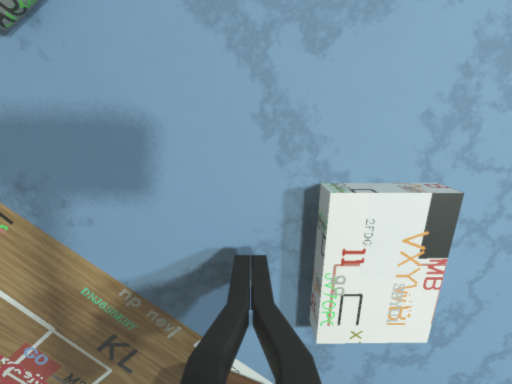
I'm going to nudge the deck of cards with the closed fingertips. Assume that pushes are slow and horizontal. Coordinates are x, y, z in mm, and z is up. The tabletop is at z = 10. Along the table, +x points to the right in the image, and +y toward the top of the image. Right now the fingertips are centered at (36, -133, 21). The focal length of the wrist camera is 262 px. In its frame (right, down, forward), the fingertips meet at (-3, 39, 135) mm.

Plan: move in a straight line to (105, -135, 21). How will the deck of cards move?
It slides along with almost no turn.

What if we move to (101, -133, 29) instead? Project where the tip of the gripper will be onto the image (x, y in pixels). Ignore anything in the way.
(382, 274)

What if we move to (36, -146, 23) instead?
(250, 290)
